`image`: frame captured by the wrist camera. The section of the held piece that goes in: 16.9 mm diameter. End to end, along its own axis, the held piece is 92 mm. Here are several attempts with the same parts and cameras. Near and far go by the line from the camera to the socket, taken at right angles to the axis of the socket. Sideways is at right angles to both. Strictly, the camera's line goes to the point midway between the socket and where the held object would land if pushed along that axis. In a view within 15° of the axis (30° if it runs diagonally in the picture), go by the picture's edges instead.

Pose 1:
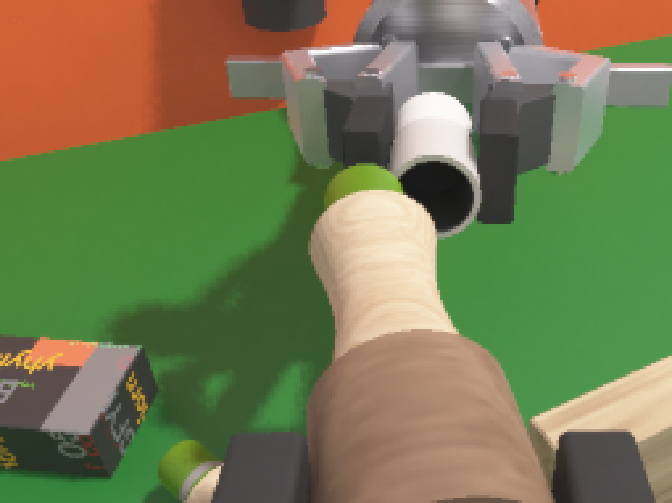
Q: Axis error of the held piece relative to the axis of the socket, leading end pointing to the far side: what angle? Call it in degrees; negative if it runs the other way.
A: 1
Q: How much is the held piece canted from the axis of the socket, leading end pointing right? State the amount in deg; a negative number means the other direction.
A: -10
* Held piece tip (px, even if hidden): (364, 198)
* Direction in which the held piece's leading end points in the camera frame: [-0.18, -0.53, 0.83]

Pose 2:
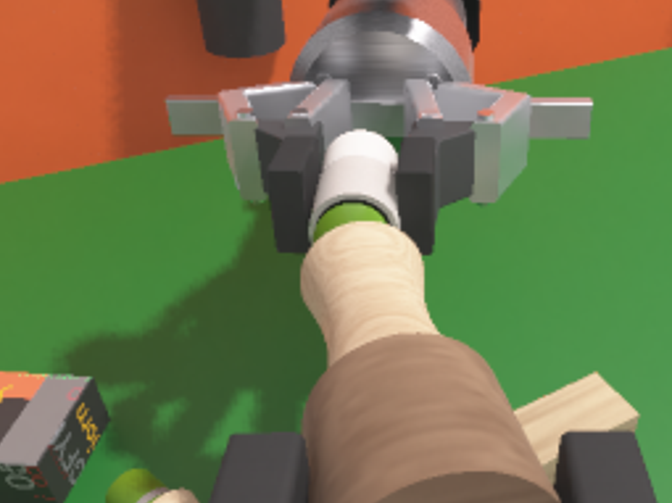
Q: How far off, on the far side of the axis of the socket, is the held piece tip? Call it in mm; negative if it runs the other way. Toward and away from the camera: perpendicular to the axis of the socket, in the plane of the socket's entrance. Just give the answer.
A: -2.4
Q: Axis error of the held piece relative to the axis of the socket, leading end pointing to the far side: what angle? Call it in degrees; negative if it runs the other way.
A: 7
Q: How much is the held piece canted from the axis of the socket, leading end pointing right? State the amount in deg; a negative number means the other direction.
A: -9
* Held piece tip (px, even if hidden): (351, 238)
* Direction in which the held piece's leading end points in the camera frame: [-0.22, -0.43, 0.88]

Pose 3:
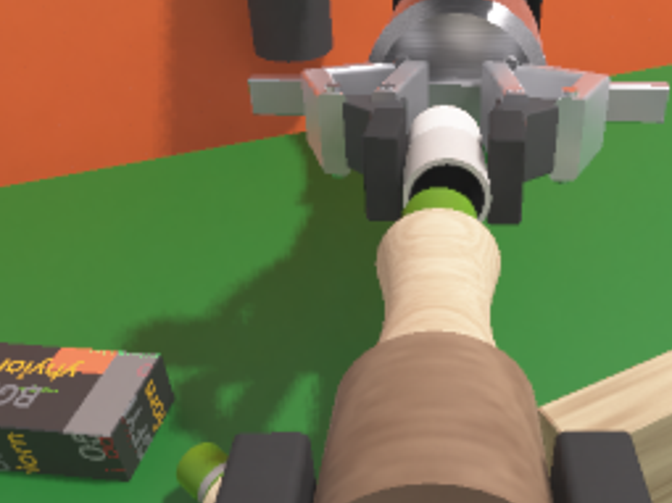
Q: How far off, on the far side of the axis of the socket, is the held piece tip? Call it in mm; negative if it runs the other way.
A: 0.3
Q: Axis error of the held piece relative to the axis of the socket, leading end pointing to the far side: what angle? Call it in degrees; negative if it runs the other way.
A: 2
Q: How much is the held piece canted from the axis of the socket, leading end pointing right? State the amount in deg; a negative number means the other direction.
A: 1
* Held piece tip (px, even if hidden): (439, 222)
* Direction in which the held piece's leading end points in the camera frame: [0.01, -0.47, 0.88]

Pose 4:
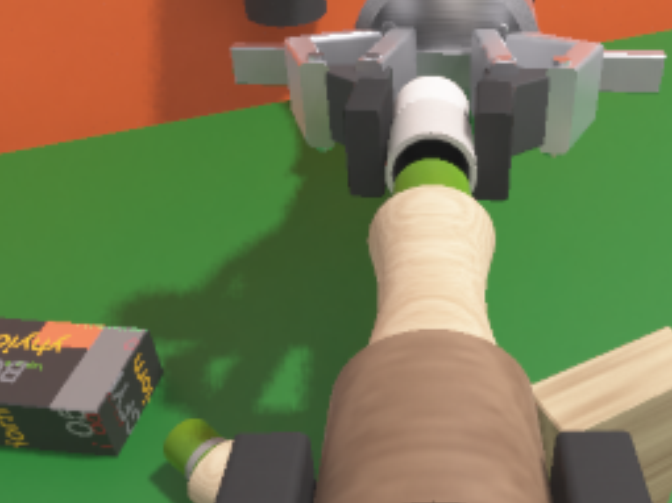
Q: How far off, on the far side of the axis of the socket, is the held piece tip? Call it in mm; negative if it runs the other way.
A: 0.0
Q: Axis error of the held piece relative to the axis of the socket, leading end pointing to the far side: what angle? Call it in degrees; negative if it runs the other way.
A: 0
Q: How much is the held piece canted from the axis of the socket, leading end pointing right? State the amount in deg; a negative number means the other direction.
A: 0
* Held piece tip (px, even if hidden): (431, 193)
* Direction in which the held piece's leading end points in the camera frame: [-0.01, -0.55, 0.84]

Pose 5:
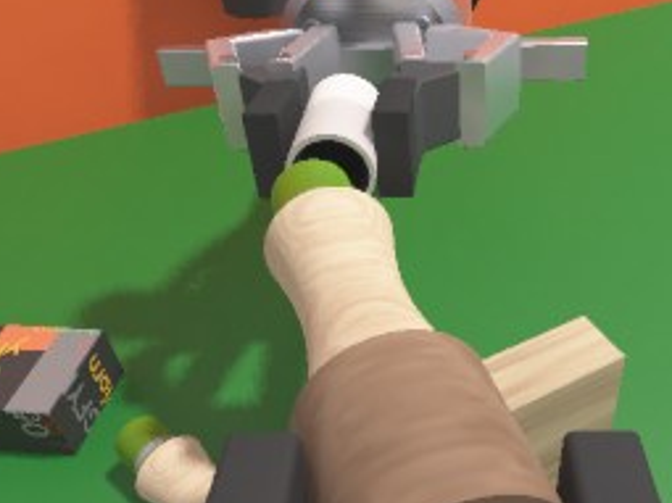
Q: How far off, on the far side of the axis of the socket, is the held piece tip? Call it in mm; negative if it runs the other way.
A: -2.1
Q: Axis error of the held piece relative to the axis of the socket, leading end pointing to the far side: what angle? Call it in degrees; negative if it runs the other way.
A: 6
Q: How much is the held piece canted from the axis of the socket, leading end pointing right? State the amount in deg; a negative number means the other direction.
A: -17
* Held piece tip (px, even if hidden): (311, 195)
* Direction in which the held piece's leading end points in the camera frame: [-0.31, -0.54, 0.78]

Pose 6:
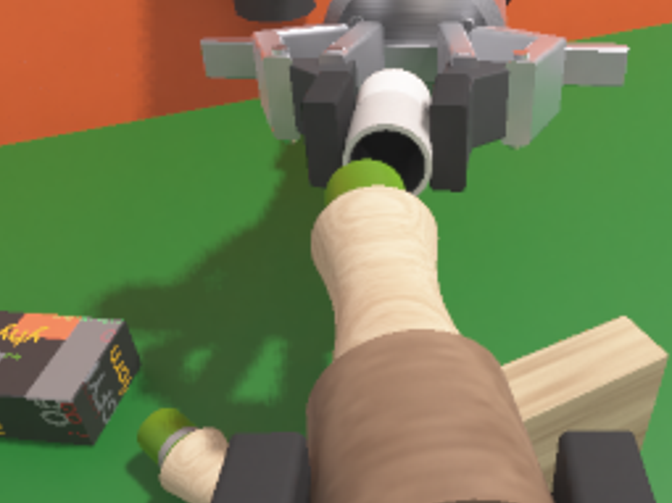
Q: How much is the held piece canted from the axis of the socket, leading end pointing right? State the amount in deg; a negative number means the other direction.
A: -10
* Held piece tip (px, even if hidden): (365, 194)
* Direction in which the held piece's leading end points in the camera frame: [-0.18, -0.55, 0.82]

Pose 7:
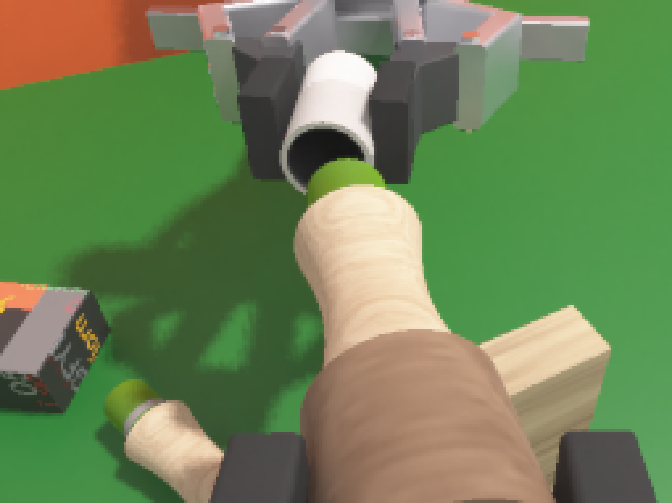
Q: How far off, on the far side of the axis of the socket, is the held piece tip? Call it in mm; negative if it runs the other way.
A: -1.5
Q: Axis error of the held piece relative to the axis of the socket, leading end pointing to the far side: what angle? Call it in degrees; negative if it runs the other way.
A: 8
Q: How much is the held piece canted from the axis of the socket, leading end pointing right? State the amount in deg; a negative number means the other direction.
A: -11
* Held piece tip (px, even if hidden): (346, 193)
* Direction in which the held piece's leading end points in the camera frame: [-0.22, -0.55, 0.81]

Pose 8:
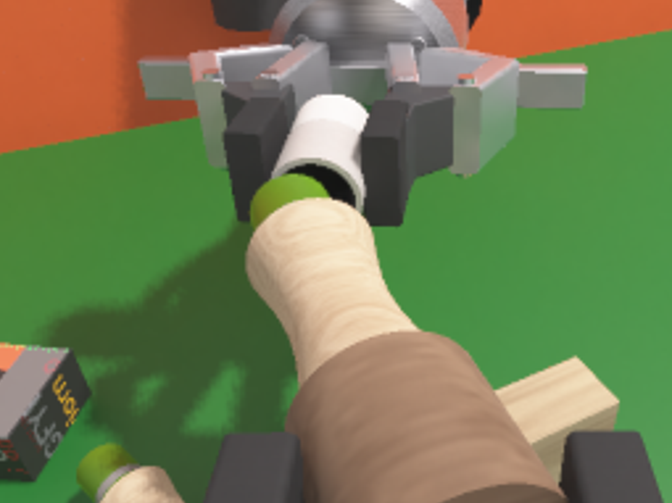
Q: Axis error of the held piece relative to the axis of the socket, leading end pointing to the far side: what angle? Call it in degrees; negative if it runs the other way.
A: 8
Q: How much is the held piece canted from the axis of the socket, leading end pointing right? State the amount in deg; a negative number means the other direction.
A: -19
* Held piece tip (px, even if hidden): (290, 209)
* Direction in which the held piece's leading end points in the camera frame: [-0.37, -0.50, 0.78]
